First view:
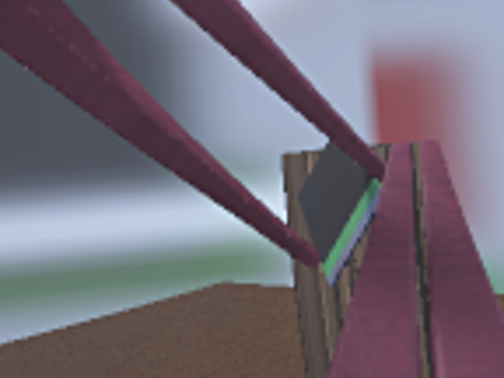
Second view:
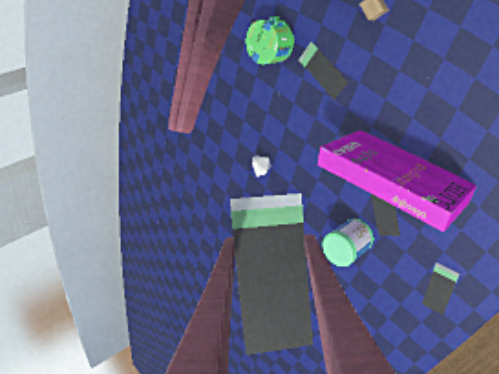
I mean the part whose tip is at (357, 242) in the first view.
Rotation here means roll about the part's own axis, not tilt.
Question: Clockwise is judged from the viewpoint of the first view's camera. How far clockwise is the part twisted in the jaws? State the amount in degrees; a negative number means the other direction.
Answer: -9.9
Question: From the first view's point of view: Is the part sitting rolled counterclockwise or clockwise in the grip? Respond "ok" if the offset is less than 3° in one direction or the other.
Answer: Counterclockwise
